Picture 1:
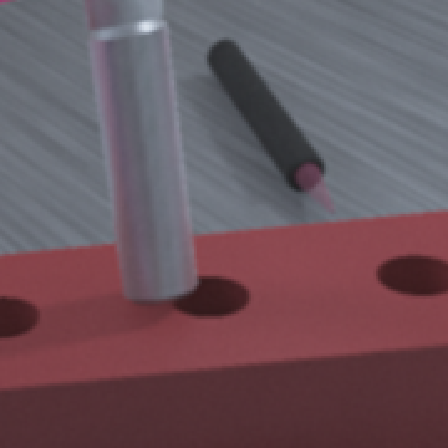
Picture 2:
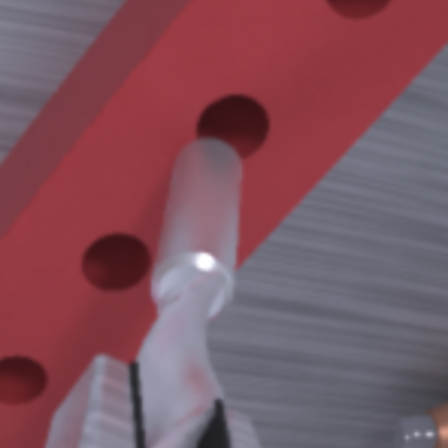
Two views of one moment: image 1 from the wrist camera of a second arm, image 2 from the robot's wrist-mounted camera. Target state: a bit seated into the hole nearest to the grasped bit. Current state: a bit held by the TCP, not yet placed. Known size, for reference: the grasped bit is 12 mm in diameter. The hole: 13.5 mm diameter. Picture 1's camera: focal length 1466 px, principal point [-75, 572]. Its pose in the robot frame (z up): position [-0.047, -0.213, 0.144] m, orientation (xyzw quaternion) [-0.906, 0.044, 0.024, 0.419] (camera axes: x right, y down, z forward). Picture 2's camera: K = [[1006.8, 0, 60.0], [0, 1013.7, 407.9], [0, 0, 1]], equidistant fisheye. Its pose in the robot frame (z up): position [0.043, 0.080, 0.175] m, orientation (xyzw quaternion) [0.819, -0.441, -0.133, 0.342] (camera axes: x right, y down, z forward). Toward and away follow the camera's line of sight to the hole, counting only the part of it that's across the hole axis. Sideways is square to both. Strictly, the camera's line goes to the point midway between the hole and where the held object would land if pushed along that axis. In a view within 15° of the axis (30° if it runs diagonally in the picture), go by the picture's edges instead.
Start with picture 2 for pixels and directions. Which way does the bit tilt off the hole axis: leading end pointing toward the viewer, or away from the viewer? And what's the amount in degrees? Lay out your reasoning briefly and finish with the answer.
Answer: Leading end at [208, 166]
50 mm back along its center line: [187, 321]
If it were straight, that would be at [279, 342]
The difference has a component of 46.3 px toward the viewer
At about 5.46 px/mm, that's 46.3 / 5.46 = 8.5 mm
Its rear end leans asin(8.5 / 50) = 10° that way, so its leading end points away from the viewer
Final answer: 10° away
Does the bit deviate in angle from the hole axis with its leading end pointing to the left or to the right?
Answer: right
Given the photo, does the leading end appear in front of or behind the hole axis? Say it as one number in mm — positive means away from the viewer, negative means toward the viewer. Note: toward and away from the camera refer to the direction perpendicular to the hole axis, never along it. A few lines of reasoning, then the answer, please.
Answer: Picture 2: leading end at [208, 166], hole at [232, 128]
Picture 1: leading end at [161, 295], hole at [208, 296]
Let g be the gap along the axis, d the offset away from picture 2's camera, and s the offset to the right in picture 2
s ≈ -6.8 mm
In picture 2 it looks 4.2 mm out along the axis: 0.51 g + 0.86 d + 0.03 s = 4.2
In picture 1 it looks 0.1 mm out along the axis: 0.86 g - 0.48 d - 0.13 s = 0.1
Solving: g = 1.5 mm, d = 4.3 mm
Final answer: 4.3
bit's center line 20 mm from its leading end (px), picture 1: [145, 173]
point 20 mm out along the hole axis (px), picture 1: [214, 183]
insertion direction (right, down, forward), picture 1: [0.08, 0.76, 0.65]
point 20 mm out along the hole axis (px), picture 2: [260, 185]
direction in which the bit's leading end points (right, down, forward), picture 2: [0.18, -0.62, 0.76]
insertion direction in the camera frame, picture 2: [-0.08, -0.68, 0.73]
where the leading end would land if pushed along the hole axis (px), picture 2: [207, 162]
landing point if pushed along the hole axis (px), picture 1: [161, 303]
